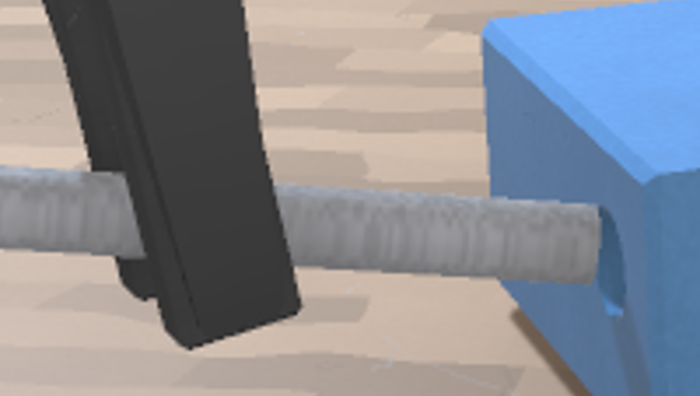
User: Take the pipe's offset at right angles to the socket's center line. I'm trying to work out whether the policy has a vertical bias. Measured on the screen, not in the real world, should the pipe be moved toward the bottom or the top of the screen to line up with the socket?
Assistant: Bottom
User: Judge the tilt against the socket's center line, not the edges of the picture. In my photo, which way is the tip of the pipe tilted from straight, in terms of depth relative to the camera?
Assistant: Toward the camera
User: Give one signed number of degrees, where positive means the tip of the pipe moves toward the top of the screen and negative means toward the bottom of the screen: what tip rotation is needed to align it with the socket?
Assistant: 11
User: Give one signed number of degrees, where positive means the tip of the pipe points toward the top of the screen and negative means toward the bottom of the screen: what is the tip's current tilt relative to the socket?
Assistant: -11
